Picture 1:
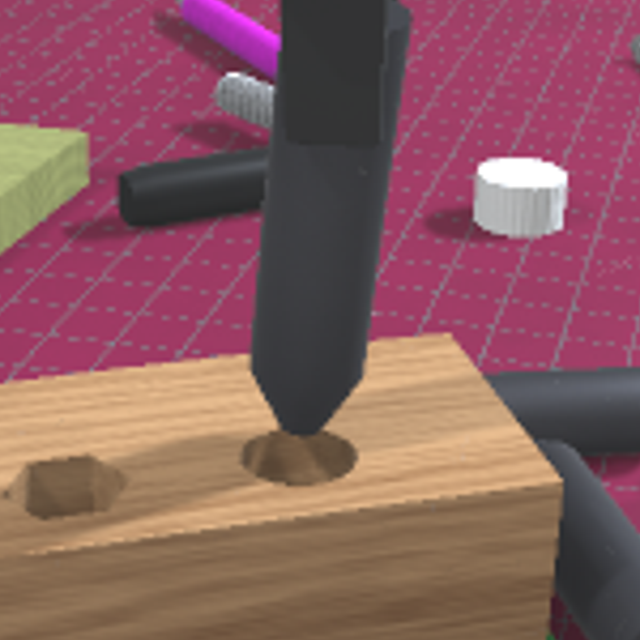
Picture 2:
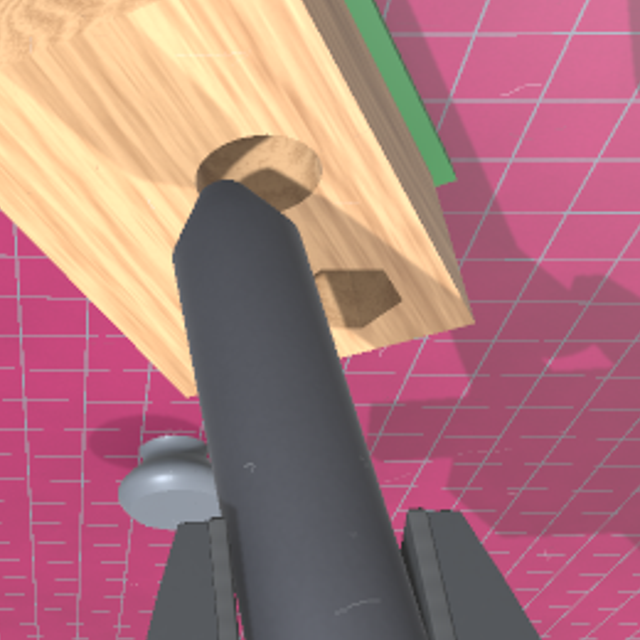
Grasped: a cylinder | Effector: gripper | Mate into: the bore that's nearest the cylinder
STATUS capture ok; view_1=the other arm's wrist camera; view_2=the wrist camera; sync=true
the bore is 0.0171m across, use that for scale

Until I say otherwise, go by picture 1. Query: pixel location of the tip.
(300, 423)
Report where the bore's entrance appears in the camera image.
(299, 456)
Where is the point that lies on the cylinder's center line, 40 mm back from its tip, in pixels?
(327, 178)
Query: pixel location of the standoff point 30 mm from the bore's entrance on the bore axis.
(302, 265)
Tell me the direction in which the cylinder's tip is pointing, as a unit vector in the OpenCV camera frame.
[-0.16, 0.75, 0.64]
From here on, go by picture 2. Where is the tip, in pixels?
(222, 197)
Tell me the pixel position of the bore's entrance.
(258, 177)
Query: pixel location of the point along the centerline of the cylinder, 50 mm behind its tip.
(309, 541)
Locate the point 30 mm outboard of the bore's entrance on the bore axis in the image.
(287, 369)
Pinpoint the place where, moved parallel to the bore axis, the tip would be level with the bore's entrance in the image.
(221, 182)
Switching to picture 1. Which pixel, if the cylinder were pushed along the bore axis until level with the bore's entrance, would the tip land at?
(300, 439)
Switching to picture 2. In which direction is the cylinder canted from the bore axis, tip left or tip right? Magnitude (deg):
left, 5 degrees
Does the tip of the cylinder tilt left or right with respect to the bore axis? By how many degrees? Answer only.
left, 5 degrees
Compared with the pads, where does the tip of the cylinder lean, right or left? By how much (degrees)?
left, 5 degrees
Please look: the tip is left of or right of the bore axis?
left
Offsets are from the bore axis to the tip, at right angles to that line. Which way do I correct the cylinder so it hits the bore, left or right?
right
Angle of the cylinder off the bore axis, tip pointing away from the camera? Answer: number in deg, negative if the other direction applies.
4
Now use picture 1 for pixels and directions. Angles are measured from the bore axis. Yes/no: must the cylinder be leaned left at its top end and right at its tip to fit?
yes
